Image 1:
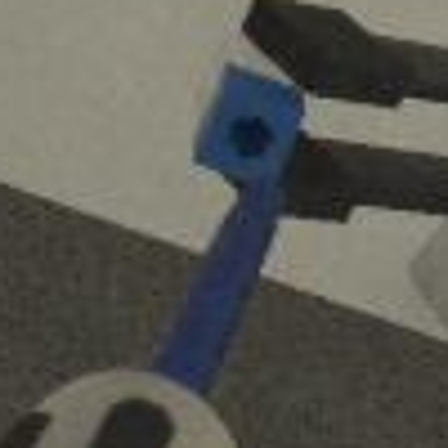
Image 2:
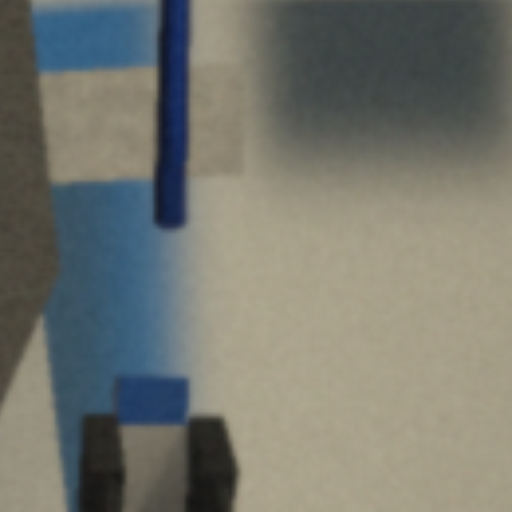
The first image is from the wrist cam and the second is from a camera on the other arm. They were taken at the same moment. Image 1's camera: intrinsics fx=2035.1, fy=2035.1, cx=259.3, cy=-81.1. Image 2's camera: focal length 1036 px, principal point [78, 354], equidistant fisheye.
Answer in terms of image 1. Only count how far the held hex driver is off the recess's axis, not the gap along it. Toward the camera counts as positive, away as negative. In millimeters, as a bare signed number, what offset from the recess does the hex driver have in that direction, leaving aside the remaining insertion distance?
2.8
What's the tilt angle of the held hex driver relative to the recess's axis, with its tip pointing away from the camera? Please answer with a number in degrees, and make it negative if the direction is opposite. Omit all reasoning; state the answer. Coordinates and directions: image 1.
7
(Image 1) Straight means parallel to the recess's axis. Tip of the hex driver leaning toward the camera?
No
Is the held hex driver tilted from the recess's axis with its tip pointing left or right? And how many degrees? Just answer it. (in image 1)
right, 9 degrees
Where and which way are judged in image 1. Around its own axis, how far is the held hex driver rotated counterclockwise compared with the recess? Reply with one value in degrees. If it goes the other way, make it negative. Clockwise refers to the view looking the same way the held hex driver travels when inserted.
-3
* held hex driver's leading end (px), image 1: [262, 198]
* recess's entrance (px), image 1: [249, 137]
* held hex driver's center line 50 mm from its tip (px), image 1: [188, 354]
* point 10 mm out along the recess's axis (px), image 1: [250, 167]
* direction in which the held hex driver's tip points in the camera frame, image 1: [0.14, -0.15, 0.98]
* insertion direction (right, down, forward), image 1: [-0.02, -0.26, 0.96]
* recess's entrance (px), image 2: [150, 376]
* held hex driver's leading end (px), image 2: [169, 225]
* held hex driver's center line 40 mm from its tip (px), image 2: [174, 25]
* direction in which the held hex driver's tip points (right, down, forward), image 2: [-0.05, 0.98, -0.20]
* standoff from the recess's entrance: 26.1 mm
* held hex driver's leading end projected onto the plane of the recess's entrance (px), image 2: [167, 376]
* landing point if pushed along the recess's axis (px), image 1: [258, 117]
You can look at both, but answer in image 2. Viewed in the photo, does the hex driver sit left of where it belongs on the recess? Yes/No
No
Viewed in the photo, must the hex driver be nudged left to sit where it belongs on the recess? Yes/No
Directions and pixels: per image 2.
Yes
